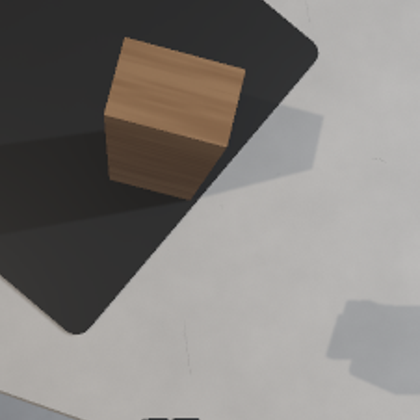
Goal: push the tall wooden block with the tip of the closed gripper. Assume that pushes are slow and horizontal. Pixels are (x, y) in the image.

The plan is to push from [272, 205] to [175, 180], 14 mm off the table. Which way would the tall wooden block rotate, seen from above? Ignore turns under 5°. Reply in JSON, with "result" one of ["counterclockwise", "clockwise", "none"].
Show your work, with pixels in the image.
In the image, it goes mostly left.
The center of mass is at [164, 135]. Projected to the push's height, it's at [158, 157].
The push's line passes below the center of mass.
Pushing left, below the center of mass, turns it clockwise.
Answer: {"result": "clockwise"}
